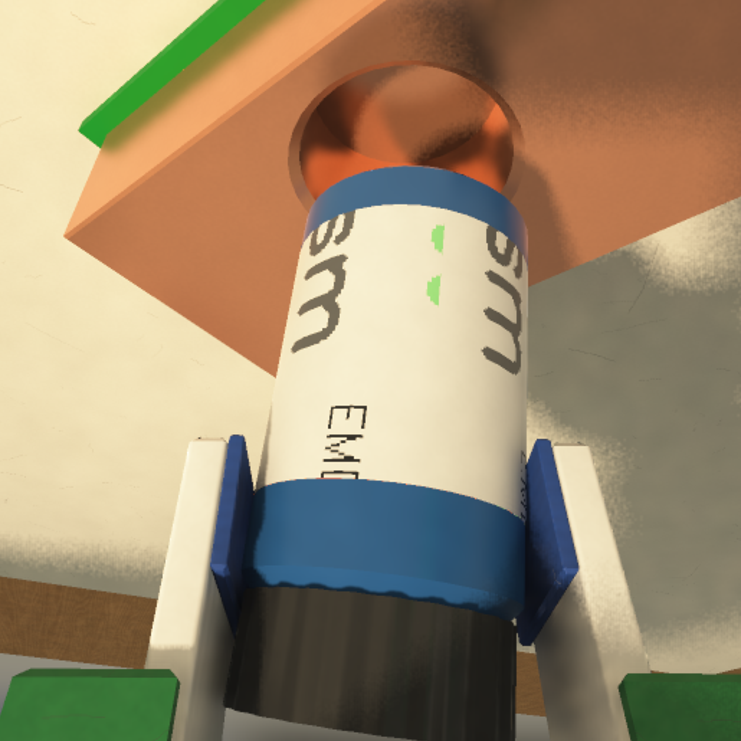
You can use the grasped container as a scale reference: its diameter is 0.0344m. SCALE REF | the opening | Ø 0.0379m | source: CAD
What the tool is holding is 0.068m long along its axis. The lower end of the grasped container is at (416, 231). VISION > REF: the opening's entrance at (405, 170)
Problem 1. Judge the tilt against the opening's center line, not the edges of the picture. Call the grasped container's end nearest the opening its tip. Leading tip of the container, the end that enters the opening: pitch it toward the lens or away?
Away
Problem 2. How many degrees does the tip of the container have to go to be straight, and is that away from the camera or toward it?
10°, away from the camera
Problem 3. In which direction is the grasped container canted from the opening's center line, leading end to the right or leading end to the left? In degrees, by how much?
Right, 5 deg
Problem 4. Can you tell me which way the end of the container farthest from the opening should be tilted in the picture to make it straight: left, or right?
Right
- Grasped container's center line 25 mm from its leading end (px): (401, 375)
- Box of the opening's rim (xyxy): [298, 71, 514, 246]
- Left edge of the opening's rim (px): (299, 173)
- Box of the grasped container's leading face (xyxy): [321, 165, 514, 282]
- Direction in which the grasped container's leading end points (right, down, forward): [0.12, -0.89, 0.45]
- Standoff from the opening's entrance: 1.78 cm
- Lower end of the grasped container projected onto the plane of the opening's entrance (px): (414, 159)
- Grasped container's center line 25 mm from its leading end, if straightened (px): (418, 360)
